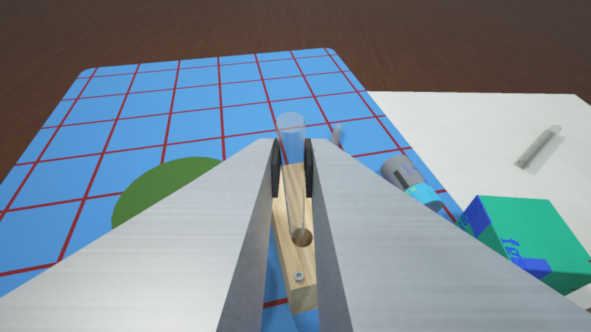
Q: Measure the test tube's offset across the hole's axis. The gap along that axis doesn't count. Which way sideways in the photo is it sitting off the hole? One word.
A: left

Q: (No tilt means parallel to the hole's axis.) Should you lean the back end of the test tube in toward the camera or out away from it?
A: away
